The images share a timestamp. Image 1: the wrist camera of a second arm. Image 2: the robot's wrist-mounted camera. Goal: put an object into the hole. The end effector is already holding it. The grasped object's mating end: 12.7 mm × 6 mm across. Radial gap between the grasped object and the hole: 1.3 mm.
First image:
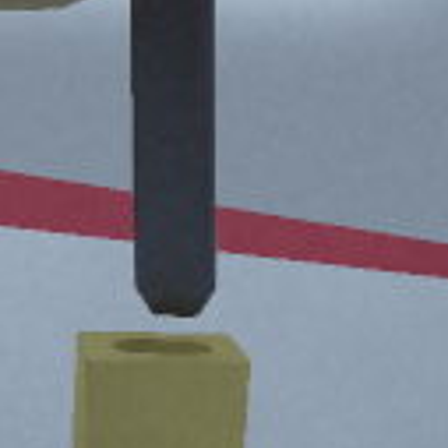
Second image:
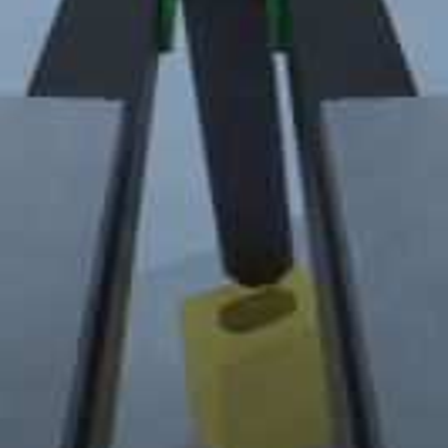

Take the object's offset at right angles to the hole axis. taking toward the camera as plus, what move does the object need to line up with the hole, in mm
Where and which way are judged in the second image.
+3.6 mm
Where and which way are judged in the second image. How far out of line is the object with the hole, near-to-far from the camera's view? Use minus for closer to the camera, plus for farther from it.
+3.6 mm
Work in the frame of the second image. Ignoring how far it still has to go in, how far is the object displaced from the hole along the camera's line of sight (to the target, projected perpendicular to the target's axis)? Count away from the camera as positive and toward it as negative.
+3.6 mm
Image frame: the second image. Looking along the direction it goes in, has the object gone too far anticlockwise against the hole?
No
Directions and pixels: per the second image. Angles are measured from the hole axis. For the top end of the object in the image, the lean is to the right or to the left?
left
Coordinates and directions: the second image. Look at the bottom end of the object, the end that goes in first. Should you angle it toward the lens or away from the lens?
toward
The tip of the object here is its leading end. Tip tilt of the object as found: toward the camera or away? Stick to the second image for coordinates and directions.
As found, the tip is tilted 2° away from the camera.
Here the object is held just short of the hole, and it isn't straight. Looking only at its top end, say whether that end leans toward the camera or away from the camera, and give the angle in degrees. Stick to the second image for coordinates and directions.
Toward the camera, 2°
